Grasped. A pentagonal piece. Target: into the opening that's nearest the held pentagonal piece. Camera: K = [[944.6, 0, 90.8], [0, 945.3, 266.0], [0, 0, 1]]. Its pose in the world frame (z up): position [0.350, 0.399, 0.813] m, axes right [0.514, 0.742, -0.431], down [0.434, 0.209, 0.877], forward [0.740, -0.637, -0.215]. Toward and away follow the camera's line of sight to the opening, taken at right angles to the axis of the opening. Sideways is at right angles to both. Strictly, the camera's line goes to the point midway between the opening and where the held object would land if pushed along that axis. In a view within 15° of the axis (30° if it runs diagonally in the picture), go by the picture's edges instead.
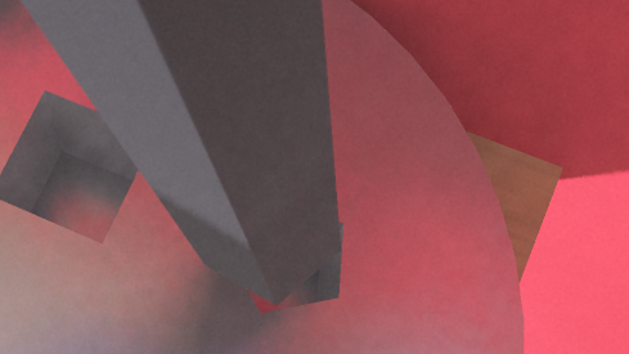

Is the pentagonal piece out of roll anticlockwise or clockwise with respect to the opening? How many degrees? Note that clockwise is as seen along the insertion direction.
Anticlockwise, 28.2 degrees
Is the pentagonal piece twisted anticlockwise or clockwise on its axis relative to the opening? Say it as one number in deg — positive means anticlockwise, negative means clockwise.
+28.2
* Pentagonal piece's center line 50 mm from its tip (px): (232, 132)
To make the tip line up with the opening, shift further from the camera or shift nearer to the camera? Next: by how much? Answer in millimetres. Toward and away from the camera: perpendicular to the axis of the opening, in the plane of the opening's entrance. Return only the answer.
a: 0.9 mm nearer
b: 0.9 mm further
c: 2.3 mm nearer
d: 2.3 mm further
d
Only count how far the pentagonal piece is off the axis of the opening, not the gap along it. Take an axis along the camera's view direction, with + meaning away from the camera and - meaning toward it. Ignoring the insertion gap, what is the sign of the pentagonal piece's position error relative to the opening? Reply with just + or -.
-
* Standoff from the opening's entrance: 12.1 mm
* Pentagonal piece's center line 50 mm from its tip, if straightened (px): (313, 106)
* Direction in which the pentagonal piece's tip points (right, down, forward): [0.27, 0.22, 0.94]
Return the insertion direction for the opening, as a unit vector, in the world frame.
[0.87, -0.49, 0.00]
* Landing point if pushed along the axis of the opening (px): (263, 259)
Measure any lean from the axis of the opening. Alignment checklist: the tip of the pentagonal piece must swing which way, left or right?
left
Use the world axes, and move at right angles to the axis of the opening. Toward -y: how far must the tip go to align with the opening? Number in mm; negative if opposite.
-2.9
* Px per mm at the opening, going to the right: 5.7
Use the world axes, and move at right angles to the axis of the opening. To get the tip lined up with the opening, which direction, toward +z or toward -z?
-z
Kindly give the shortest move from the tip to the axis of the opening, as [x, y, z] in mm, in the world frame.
[1.6, 2.9, -2.5]
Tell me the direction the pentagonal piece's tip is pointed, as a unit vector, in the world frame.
[0.93, -0.35, -0.12]
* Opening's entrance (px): (287, 254)
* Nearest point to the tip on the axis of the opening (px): (295, 233)
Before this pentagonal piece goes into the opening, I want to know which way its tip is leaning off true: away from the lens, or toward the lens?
Away from the lens
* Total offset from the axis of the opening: 4.2 mm
